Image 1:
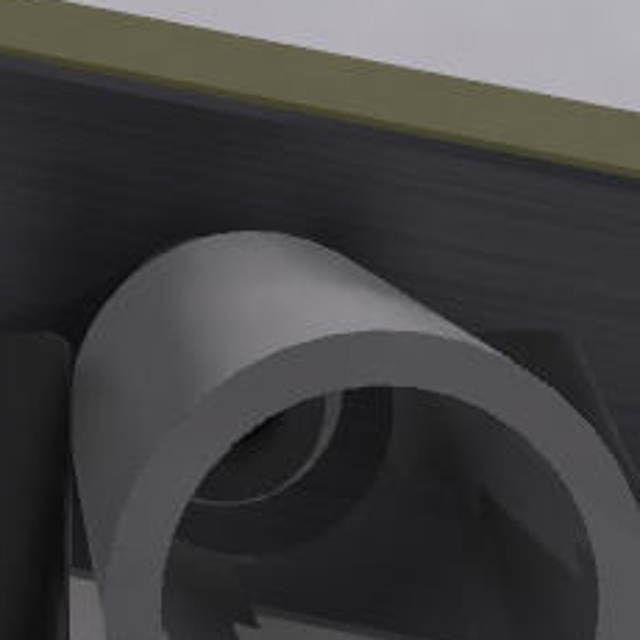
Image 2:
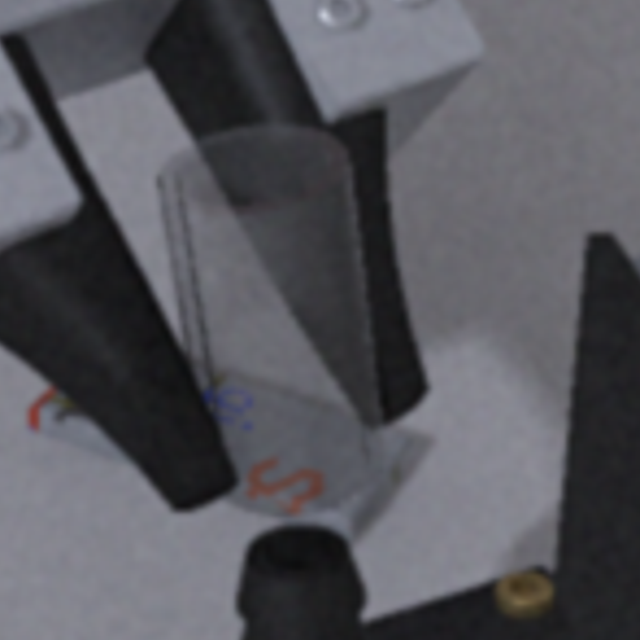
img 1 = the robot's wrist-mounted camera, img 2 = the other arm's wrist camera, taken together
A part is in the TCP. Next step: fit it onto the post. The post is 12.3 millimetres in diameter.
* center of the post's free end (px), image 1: (226, 405)
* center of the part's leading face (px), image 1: (249, 411)
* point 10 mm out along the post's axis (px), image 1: (236, 447)
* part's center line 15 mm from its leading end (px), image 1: (302, 490)
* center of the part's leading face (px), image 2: (295, 465)
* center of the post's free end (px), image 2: (297, 551)
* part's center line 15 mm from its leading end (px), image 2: (274, 319)
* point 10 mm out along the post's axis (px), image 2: (290, 457)
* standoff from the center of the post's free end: 10 mm
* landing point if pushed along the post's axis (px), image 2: (302, 561)
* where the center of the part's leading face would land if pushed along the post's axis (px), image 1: (238, 372)

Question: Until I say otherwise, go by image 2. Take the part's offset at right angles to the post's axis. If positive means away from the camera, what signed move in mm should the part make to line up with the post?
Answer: +2 mm

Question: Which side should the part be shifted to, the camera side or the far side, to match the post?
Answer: The far side, 2 mm.

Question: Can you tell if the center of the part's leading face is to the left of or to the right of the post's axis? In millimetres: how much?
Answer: 0 mm

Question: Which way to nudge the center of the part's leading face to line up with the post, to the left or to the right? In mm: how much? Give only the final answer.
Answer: 0 mm

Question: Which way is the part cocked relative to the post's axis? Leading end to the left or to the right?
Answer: right

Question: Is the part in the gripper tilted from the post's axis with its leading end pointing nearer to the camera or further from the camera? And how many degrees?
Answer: 2 degrees further
